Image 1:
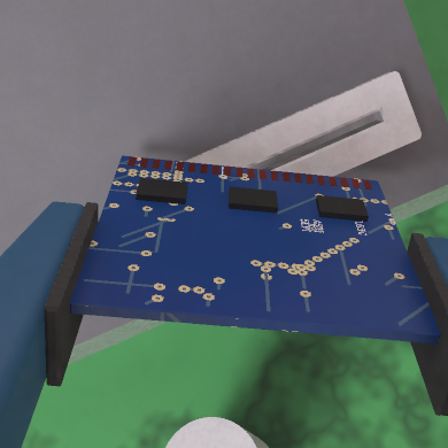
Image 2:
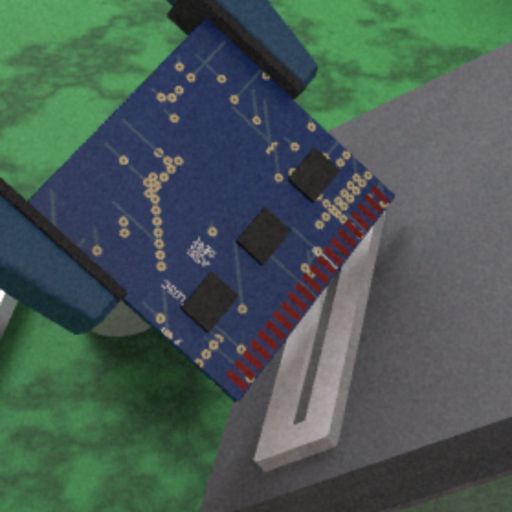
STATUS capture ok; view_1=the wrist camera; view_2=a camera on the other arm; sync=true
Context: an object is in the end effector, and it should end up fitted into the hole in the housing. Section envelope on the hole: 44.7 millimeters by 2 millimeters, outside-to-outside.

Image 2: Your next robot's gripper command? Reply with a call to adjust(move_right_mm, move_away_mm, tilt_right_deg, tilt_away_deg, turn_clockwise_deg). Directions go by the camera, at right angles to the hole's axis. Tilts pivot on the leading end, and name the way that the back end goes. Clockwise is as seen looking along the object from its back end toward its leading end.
adjust(-1.9, -2.1, 8, -17, -29)
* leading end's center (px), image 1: (250, 172)
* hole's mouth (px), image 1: (265, 166)
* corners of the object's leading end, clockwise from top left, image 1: (123, 155), (376, 180), (374, 188), (123, 163)
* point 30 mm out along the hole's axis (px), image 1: (286, 190)
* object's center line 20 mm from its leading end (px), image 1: (253, 230)
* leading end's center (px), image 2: (319, 294)
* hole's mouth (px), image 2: (322, 316)
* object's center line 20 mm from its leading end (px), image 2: (225, 207)
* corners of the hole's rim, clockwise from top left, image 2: (339, 232), (349, 227), (302, 419), (291, 423)
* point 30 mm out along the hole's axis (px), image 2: (207, 175)
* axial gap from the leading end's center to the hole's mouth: 2.3 mm
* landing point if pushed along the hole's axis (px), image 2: (328, 304)
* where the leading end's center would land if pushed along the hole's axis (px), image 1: (250, 170)

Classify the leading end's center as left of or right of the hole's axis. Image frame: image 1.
left

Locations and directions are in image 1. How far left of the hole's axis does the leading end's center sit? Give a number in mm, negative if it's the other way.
2.7
